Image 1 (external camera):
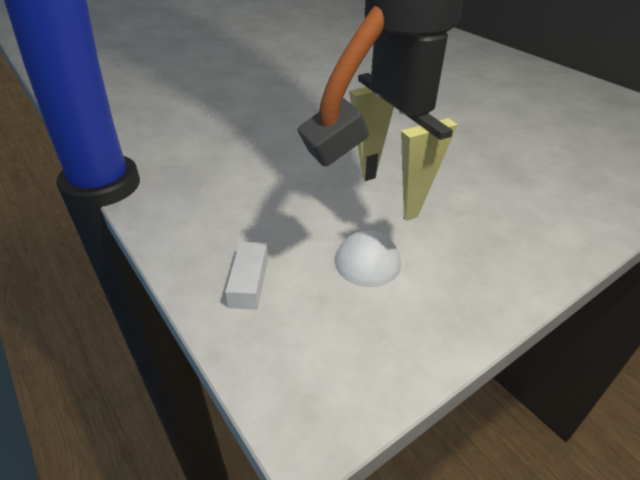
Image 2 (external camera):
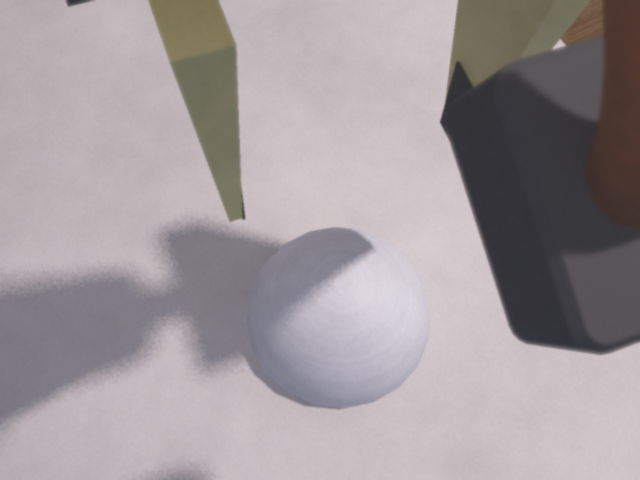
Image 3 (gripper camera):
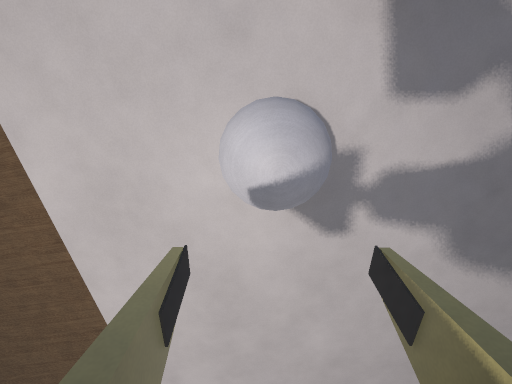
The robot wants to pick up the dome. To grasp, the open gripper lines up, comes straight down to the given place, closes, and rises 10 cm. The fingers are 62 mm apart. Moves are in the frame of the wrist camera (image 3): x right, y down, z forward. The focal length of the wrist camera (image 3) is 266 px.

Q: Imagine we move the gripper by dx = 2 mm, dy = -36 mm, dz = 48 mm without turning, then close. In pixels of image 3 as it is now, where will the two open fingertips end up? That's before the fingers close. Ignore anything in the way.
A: [216, 165] and [335, 166]

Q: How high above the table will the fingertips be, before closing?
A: 20 mm

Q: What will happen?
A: It slips out of the fingers as they lift.

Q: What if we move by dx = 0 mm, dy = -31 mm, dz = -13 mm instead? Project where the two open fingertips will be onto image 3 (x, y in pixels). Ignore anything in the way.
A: [177, 165] and [390, 166]

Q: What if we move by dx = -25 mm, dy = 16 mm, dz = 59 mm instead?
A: [170, 261] and [281, 261]

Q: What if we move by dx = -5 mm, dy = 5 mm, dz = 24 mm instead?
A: [192, 257] and [336, 257]

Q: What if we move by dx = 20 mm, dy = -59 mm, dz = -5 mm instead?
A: [248, 77] and [440, 79]

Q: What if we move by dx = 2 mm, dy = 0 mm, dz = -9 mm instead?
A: [189, 266] and [391, 267]

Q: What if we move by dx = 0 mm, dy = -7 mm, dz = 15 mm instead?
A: [198, 231] and [355, 232]

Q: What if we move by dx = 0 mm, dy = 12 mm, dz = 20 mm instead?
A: [201, 277] and [350, 277]
